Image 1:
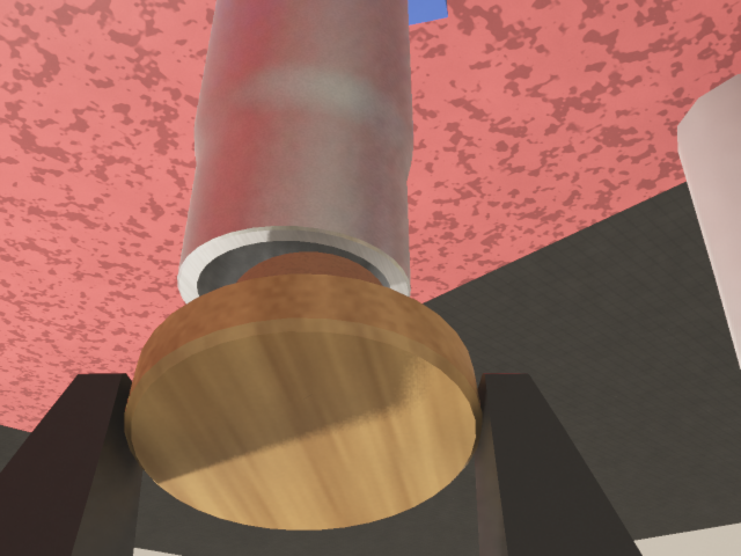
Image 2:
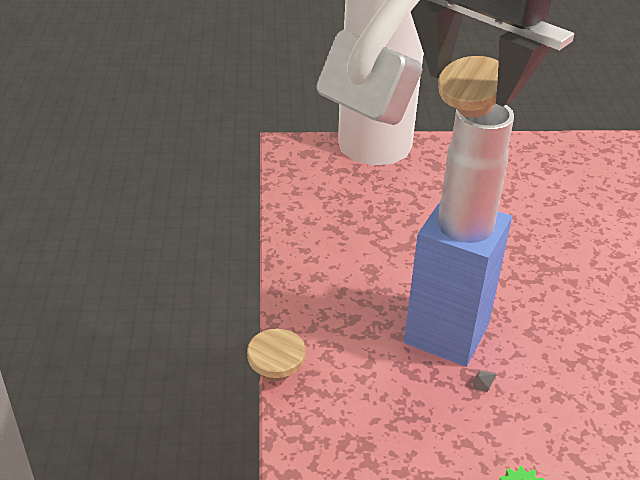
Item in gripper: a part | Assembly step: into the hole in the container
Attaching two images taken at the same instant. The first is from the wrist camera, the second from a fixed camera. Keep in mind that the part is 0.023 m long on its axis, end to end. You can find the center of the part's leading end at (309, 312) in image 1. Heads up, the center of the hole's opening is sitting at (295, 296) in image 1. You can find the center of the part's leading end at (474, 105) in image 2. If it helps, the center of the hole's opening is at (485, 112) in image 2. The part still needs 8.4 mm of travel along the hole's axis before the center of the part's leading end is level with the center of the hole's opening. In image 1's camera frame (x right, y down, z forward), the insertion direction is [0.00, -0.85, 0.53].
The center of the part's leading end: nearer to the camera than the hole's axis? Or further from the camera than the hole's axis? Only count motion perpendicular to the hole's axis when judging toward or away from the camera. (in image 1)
nearer
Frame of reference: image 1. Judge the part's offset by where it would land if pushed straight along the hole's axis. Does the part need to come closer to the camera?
No.
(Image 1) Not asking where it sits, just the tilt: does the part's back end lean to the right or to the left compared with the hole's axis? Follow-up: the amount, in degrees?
1° right
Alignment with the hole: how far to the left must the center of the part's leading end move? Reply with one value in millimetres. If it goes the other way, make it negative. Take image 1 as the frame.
2
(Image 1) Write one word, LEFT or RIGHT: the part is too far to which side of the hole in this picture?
RIGHT
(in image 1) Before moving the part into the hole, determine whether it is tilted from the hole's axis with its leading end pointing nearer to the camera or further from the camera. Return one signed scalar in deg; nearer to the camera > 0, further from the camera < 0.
-15
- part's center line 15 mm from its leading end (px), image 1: (307, 392)
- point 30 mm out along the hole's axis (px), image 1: (283, 474)
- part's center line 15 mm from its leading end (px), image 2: (473, 87)
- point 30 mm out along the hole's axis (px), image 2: (492, 72)
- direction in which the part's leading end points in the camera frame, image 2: [0.18, 0.64, 0.75]
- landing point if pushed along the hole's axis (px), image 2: (473, 115)
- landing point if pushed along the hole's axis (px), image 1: (312, 266)
